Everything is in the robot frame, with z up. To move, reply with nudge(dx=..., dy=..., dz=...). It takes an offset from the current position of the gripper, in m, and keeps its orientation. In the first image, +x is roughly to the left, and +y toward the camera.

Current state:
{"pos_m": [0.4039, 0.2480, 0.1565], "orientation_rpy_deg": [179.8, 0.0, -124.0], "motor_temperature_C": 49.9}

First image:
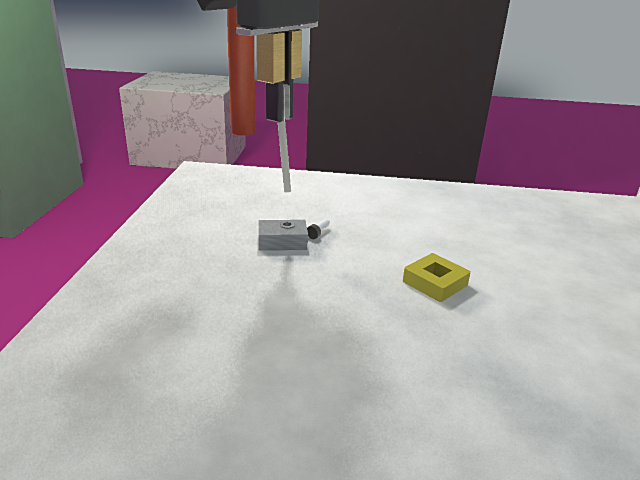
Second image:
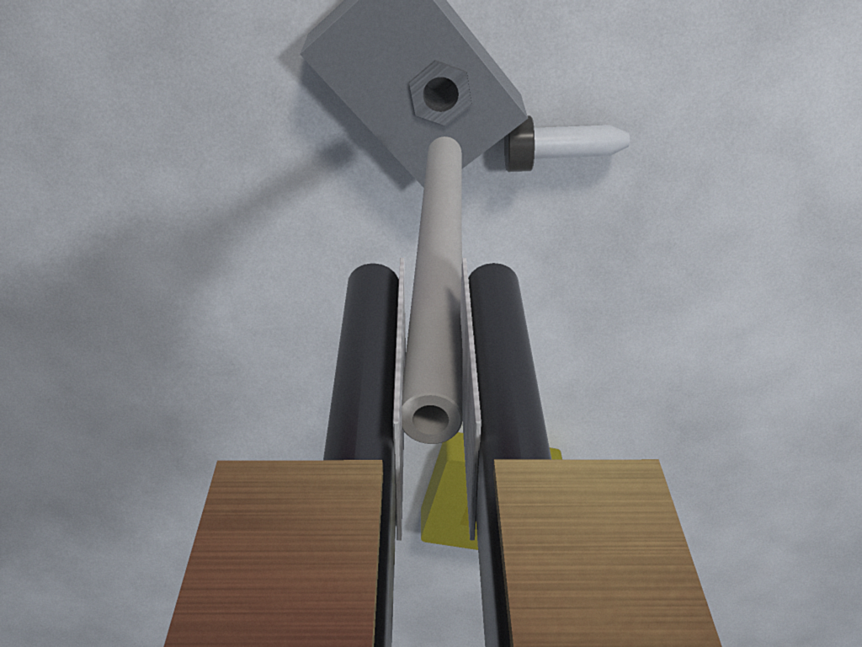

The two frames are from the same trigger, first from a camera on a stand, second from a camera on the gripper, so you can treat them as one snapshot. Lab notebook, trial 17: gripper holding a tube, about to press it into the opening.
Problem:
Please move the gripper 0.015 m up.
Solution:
nudge(dx=0.0000, dy=0.0000, dz=0.0150)
